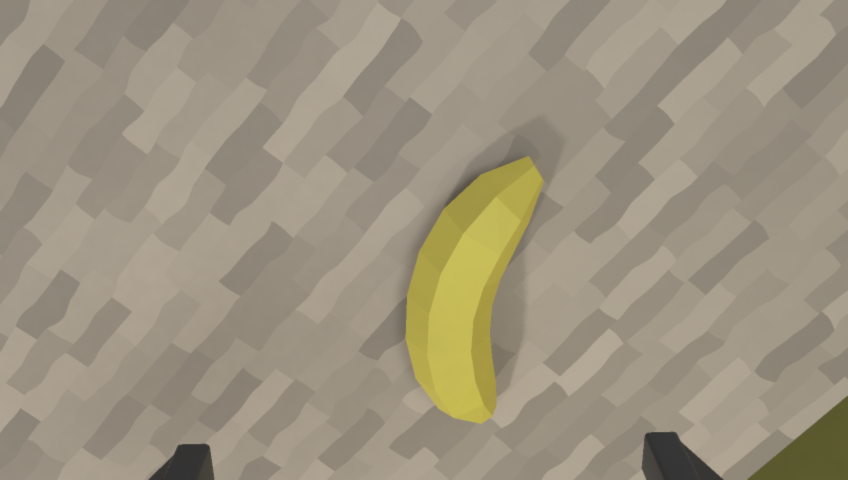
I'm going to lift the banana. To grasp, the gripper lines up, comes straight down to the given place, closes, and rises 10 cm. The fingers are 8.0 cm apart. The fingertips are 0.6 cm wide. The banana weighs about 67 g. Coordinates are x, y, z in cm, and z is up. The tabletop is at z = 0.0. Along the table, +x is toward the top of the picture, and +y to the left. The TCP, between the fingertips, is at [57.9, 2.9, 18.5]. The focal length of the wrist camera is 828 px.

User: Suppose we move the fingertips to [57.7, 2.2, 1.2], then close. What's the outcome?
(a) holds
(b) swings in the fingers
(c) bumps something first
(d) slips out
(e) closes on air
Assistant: d

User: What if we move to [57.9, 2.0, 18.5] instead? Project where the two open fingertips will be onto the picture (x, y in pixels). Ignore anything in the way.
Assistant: [262, 461] and [691, 450]

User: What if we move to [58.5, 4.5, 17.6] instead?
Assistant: [133, 409] and [548, 398]

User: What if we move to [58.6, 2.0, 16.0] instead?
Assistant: [278, 362] and [657, 352]

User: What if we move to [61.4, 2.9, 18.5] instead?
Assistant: [193, 288] and [662, 276]

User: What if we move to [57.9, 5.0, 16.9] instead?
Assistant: [123, 415] and [517, 405]
